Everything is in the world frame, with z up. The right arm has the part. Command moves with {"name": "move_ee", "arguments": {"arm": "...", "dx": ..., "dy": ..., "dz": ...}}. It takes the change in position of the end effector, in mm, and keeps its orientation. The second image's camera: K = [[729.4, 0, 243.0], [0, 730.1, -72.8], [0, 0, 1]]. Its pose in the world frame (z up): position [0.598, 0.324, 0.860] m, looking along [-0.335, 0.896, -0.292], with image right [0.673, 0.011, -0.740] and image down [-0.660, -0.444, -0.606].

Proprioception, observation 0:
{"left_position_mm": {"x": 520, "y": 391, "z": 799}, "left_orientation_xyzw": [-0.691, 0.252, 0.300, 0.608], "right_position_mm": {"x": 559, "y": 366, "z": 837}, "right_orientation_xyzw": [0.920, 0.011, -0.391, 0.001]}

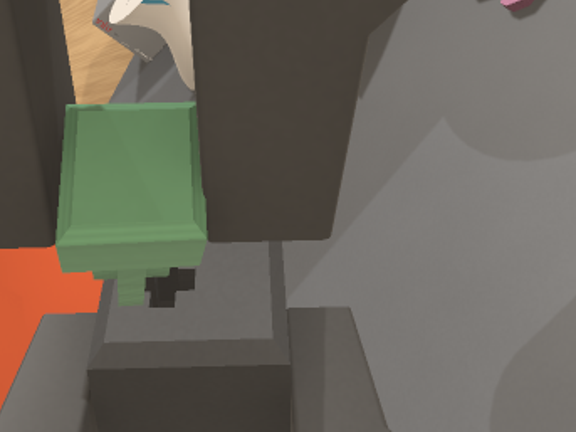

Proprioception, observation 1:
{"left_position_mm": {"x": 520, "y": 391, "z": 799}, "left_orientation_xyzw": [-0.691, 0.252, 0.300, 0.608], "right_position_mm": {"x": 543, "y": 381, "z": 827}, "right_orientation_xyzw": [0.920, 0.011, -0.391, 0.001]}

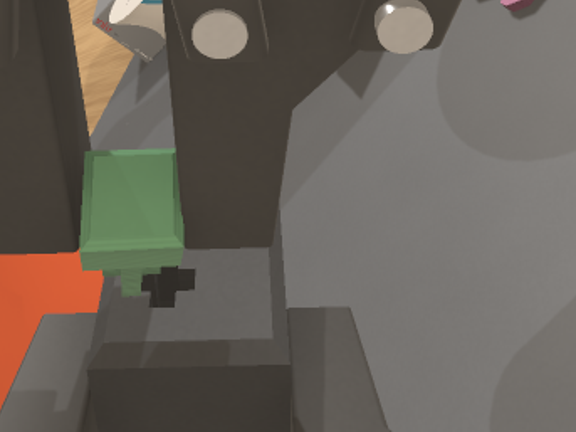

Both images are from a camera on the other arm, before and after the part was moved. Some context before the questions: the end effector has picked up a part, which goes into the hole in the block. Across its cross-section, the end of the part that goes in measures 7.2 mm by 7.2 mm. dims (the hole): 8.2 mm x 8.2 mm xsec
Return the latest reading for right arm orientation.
[0.920, 0.011, -0.391, 0.001]
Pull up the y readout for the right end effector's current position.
381
